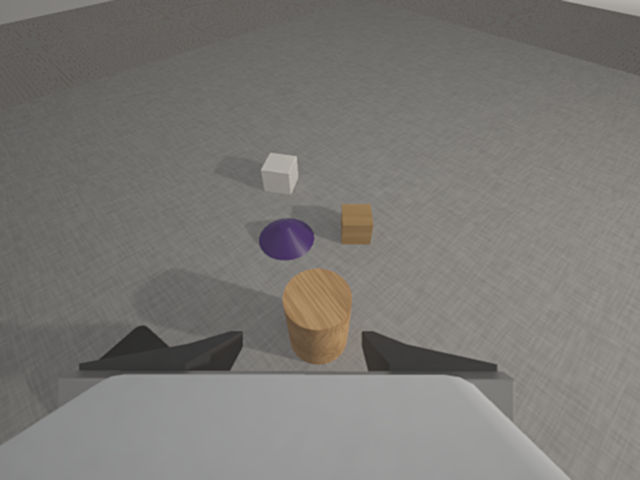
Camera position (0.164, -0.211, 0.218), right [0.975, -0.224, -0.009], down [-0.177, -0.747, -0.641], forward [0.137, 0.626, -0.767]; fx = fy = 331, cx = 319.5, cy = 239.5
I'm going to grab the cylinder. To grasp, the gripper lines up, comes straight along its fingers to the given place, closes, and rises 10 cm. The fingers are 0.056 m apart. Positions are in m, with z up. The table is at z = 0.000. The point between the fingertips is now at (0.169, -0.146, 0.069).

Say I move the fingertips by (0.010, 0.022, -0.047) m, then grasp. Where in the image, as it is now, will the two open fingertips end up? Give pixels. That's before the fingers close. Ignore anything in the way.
(270, 332) and (359, 333)

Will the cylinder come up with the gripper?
Yes
